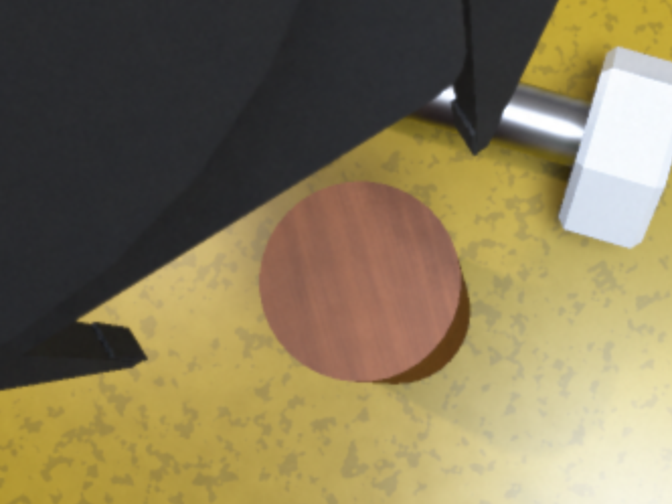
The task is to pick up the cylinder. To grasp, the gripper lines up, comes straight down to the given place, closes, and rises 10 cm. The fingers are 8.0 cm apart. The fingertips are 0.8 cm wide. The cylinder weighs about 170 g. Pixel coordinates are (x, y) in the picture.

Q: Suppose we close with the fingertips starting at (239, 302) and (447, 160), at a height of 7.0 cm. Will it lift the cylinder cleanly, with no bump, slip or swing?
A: No
